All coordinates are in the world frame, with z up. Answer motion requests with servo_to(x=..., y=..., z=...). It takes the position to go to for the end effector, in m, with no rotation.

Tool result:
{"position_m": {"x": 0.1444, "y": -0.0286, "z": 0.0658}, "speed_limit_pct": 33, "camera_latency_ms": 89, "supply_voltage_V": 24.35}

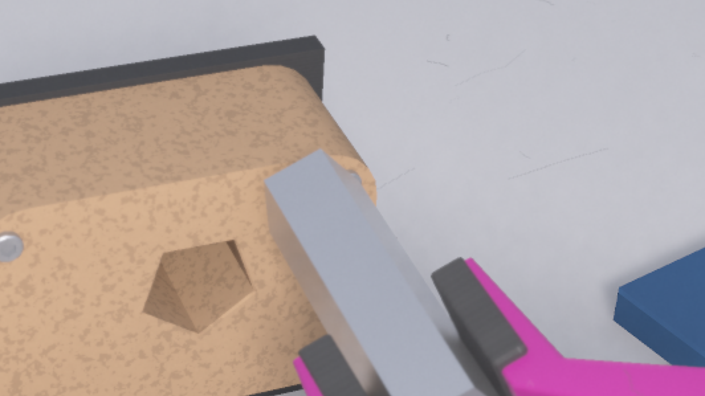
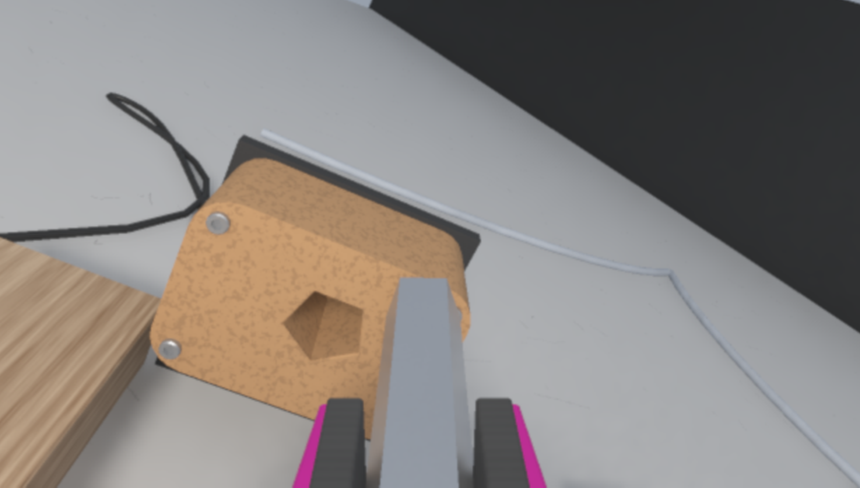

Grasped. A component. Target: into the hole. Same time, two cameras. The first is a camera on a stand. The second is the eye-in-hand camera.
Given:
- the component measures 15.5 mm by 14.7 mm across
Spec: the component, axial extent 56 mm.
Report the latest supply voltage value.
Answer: 24.35 V
